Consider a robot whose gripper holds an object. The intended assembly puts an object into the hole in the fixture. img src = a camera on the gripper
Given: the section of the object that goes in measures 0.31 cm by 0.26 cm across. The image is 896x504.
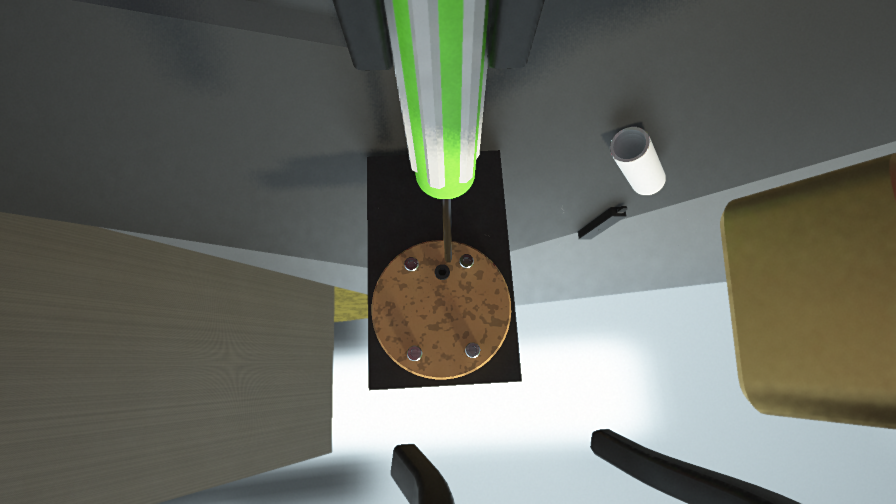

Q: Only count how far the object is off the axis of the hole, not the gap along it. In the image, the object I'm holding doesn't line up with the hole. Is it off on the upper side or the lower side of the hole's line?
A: upper

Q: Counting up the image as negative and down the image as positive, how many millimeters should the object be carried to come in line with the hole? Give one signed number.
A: +3.9 mm

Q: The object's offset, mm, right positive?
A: 2.7 mm

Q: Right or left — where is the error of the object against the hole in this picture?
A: Right

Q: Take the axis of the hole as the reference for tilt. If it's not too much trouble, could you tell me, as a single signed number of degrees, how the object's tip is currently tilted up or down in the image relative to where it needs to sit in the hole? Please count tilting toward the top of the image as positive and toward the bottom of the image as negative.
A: -6°

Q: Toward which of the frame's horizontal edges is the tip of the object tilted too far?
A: Toward the bottom edge
